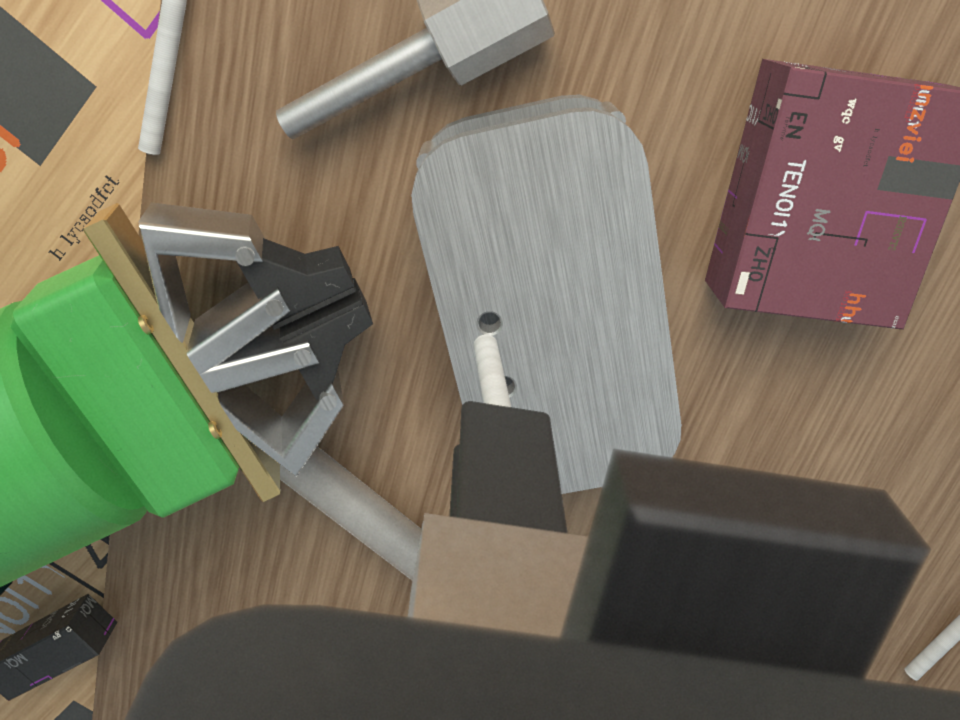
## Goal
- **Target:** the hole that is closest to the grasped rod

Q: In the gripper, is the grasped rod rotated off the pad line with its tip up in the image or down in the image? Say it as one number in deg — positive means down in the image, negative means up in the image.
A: -6

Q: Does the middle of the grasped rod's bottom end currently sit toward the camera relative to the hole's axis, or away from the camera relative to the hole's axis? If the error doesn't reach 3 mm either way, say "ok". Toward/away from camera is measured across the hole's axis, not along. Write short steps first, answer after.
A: Tip at (485, 344), hole at (489, 323)
Gap along the axis ≈ 22.5 mm
Pushed straight in, it lands at (485, 310)
Its miss has a component of 13.7 px toward the camera
Scale that way ≈ 3.49 px/mm
Offset = 13.7 / 3.49 = 3.9 mm
Answer: toward

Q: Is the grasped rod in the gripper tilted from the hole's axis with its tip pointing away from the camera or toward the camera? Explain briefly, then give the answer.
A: If it were straight, the grasped rod would be seen about 24° from end-on
It's seen about 31° from end-on
Its tail end leans 31 - 24 = 7° away from the camera, so its tip points toward the camera
Answer: toward

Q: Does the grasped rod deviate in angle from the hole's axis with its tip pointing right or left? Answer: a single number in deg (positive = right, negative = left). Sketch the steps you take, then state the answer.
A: Tip at (485, 344)
20 mm back along its center line: (494, 391)
If it were straight, that would be at (485, 382)
The difference has a component of 8.8 px right
At about 4.59 px/mm, that's 8.8 / 4.59 = 1.9 mm
Its tail end leans asin(1.9 / 20) = 5° that way, so its tip points left
Answer: -5

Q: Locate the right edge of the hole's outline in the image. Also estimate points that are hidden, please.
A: (500, 323)

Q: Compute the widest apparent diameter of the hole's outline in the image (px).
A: 22 px

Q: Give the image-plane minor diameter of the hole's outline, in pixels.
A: 20 px

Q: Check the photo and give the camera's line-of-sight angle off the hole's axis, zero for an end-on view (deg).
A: 23 deg

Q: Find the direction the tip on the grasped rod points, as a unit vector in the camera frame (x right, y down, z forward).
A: [-0.09, -0.53, 0.85]
